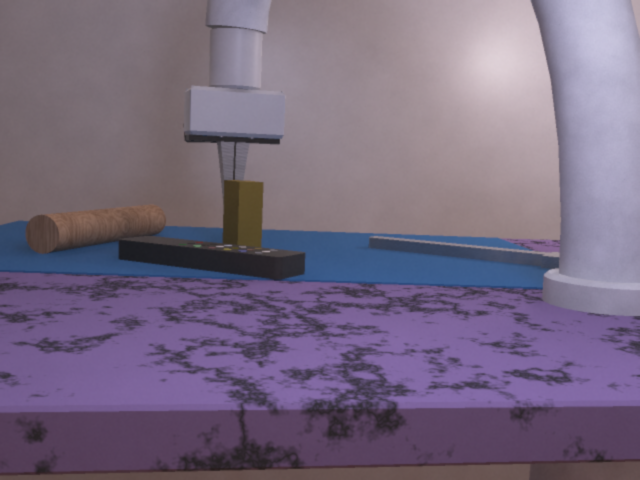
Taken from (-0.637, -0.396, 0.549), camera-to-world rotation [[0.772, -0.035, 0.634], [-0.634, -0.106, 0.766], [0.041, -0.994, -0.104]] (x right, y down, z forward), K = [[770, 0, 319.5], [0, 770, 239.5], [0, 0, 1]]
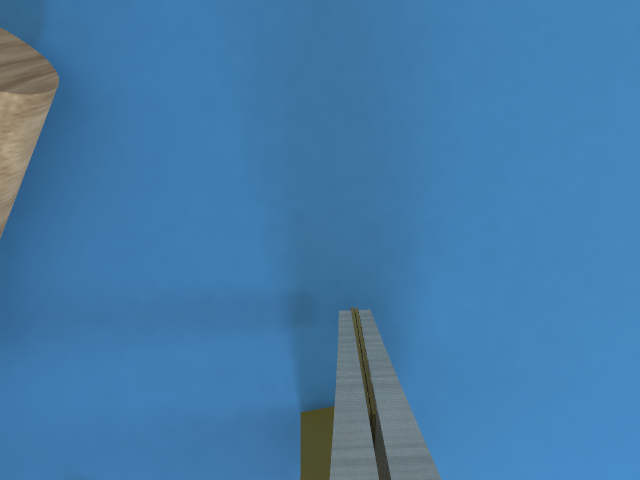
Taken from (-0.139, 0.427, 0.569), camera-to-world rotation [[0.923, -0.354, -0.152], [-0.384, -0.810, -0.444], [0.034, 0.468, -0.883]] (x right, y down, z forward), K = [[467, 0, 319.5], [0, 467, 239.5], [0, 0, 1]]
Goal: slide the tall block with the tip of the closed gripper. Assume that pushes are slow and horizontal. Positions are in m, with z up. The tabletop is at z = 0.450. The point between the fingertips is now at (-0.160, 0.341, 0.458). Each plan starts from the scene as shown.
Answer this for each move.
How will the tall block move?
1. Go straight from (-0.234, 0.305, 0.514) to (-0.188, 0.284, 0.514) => It starts to tip over.
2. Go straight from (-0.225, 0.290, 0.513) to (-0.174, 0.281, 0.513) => It starts to tip over.
